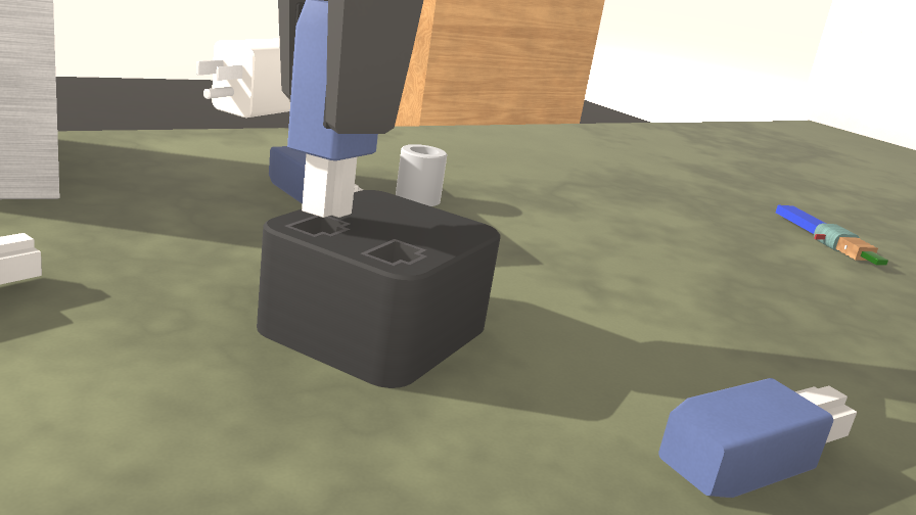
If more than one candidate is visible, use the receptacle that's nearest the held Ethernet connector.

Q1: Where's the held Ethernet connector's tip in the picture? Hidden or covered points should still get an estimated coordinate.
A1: (327, 210)

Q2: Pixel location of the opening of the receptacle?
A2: (318, 224)

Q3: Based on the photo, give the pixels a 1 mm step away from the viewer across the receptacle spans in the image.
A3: 1.4

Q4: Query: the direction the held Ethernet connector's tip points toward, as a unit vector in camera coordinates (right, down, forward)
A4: [-0.14, 0.94, 0.32]

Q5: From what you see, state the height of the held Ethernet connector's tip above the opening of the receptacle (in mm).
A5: 3.1 mm

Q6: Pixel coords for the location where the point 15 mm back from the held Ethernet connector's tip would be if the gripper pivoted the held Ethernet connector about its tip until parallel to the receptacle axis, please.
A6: (332, 152)

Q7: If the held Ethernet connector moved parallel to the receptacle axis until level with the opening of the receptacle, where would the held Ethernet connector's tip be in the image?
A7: (326, 222)

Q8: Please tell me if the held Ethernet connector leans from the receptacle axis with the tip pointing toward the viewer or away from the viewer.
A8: toward

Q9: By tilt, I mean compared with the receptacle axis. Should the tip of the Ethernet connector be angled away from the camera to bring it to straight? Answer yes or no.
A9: yes

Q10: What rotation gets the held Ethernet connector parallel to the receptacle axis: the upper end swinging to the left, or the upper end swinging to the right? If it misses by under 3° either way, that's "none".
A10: none

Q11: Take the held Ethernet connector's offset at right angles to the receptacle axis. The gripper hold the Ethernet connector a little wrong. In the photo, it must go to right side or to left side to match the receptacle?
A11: Left side

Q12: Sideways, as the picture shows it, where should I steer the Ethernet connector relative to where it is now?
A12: Further left

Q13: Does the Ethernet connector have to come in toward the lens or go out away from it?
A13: in

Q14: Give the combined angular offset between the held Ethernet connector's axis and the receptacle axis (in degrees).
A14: 3°
